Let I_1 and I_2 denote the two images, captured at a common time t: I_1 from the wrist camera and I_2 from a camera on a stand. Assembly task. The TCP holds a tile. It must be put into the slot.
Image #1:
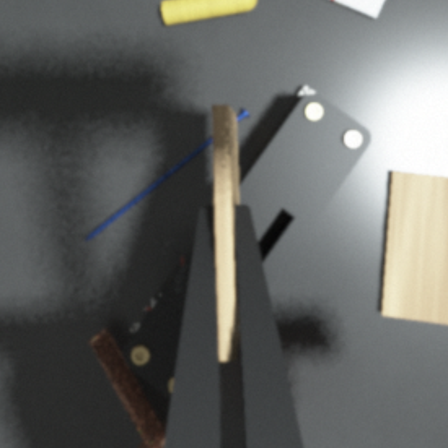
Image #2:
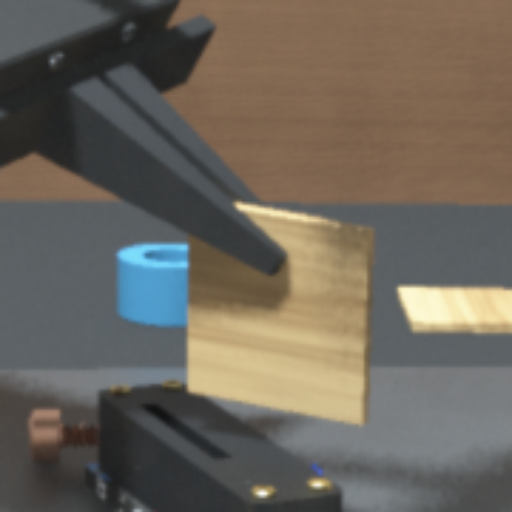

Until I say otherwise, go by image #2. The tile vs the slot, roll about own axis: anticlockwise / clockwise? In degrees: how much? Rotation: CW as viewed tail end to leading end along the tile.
Anticlockwise, 38 degrees
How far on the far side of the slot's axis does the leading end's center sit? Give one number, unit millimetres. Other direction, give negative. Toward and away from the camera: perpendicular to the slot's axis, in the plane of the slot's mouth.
-12
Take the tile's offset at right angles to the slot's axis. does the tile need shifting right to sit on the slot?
no
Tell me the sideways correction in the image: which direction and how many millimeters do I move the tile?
Left, 24 mm
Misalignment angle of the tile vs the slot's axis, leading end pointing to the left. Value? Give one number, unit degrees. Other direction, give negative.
0
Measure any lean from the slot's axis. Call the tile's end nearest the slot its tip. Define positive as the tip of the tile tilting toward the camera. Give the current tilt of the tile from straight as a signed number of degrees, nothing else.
-3
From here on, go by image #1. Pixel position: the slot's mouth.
(241, 279)
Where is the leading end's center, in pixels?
(233, 198)
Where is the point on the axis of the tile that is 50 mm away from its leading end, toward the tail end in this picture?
(224, 226)
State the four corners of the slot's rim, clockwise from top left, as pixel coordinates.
(282, 207), (295, 217), (199, 352), (186, 342)
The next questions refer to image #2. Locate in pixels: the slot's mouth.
(184, 430)
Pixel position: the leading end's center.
(277, 406)
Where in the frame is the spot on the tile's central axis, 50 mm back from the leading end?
(280, 224)
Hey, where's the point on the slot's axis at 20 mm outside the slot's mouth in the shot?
(184, 358)
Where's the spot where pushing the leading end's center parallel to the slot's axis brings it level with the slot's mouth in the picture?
(276, 445)
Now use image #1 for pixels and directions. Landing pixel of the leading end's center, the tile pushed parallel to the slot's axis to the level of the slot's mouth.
(236, 193)
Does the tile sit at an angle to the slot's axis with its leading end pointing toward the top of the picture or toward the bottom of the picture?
Down
